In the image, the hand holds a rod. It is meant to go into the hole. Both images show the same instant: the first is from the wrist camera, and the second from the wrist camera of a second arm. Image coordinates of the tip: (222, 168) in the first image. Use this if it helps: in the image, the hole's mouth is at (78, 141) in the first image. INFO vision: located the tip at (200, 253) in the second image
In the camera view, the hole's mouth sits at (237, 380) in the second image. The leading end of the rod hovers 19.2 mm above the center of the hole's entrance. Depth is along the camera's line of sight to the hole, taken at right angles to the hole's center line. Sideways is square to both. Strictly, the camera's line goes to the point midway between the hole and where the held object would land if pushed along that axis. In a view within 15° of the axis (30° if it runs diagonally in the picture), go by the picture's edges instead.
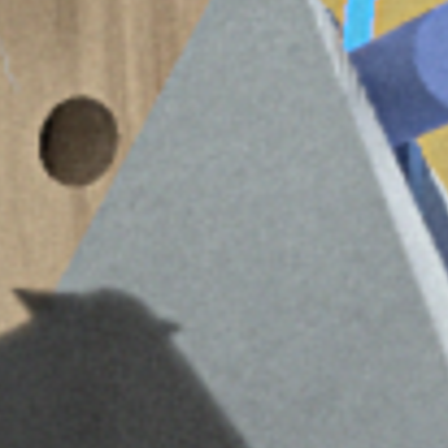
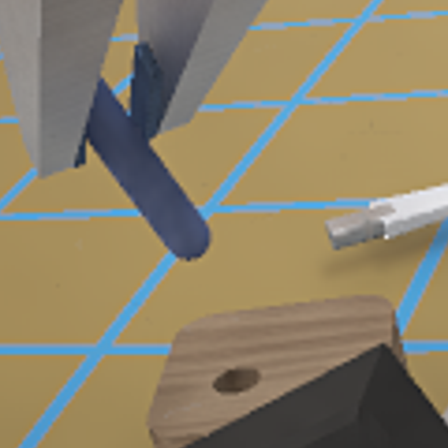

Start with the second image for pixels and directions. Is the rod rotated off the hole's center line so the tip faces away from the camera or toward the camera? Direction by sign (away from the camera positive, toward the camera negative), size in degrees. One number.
5

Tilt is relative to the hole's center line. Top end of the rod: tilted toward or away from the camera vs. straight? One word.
toward

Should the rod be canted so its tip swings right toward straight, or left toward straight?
Left

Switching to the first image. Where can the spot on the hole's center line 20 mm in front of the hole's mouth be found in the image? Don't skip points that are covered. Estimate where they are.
(228, 174)

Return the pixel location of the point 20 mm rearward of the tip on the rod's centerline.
(336, 115)

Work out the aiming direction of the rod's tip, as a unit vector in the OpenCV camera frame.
[-0.38, 0.31, 0.87]

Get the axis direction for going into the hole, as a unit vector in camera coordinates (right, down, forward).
[-0.58, 0.03, 0.82]

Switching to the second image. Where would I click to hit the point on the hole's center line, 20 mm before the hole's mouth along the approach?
(200, 247)

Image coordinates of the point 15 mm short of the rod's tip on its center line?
(136, 166)

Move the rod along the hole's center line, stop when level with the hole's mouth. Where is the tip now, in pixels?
(235, 380)

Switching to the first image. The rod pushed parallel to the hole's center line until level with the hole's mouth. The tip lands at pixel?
(79, 137)

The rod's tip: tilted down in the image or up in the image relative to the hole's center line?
Down

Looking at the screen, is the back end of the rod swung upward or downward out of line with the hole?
upward
